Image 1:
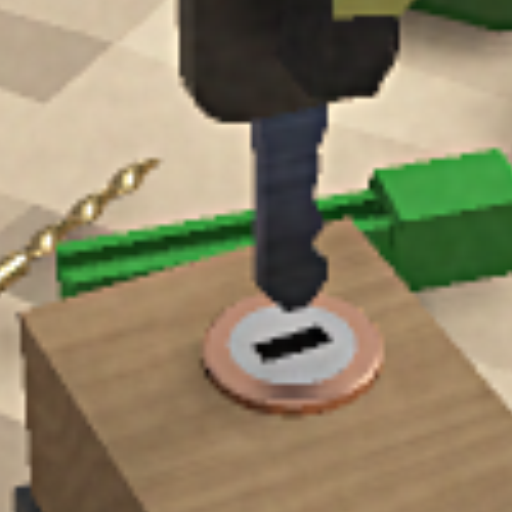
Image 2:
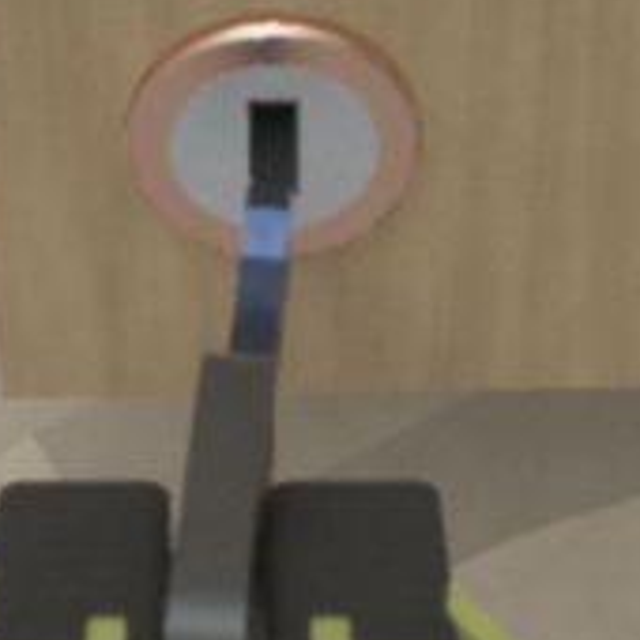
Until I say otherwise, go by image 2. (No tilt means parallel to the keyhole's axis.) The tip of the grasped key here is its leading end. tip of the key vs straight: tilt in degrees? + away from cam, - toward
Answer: +2°

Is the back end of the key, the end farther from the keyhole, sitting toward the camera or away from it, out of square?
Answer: Toward the camera

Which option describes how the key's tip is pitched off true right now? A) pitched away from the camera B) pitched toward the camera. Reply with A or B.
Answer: A

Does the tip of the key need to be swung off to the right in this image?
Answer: No.

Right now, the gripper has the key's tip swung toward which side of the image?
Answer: Right

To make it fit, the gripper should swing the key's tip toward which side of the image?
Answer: Left
